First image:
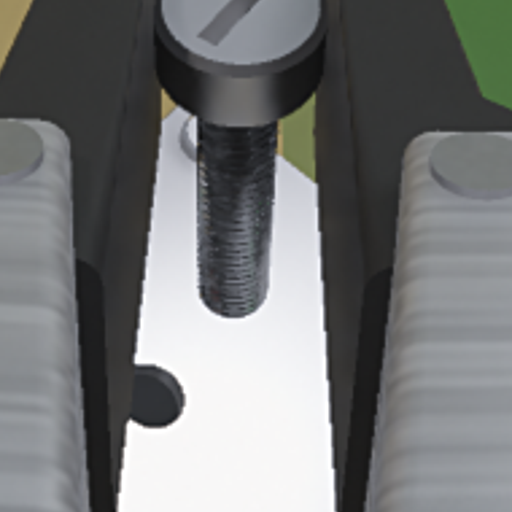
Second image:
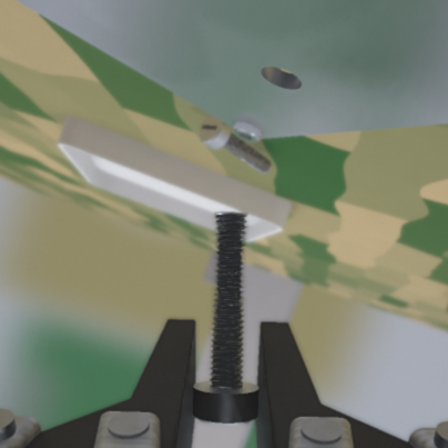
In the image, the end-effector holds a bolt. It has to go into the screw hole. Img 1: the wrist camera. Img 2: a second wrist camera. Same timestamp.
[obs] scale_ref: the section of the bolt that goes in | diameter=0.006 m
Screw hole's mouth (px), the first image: (150, 396)
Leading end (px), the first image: (232, 290)
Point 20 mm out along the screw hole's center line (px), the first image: (215, 306)
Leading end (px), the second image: (230, 213)
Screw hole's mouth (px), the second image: (281, 78)
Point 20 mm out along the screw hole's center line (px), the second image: (240, 195)
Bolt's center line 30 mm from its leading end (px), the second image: (226, 389)
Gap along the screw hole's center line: 23.2 mm
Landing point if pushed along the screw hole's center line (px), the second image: (278, 77)
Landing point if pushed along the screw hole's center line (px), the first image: (156, 397)
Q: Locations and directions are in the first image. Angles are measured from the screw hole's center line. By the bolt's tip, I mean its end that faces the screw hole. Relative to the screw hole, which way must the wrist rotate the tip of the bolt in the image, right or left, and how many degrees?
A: Left, 18 degrees
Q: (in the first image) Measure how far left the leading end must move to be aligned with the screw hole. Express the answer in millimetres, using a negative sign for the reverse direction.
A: +0.5
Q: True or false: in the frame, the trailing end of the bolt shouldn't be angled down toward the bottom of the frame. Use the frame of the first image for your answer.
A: False
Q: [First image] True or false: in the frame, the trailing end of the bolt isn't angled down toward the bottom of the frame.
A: True
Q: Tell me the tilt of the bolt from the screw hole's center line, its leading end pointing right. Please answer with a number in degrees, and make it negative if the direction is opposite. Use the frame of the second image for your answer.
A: -18
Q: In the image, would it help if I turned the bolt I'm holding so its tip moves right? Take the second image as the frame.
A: Yes
